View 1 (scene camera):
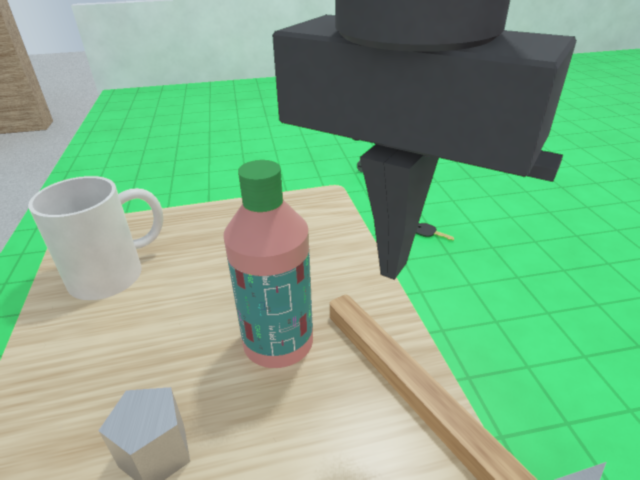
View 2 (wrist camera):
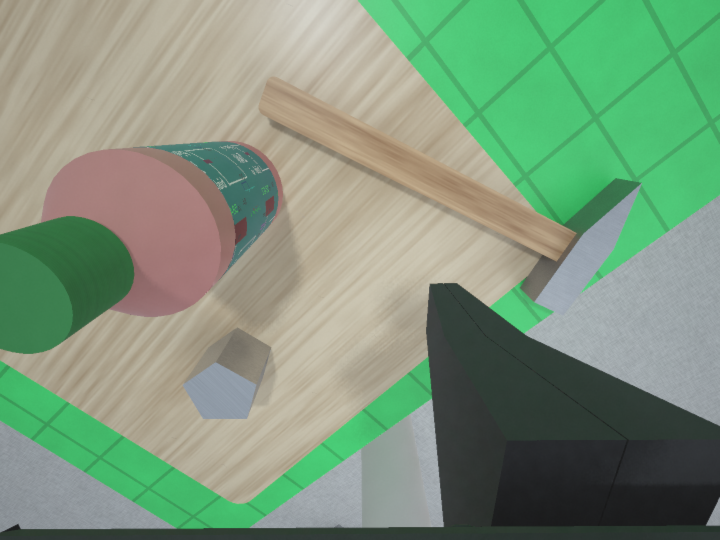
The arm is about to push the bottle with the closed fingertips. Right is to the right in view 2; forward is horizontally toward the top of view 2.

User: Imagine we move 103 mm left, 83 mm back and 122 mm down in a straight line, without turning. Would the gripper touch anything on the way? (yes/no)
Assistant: yes
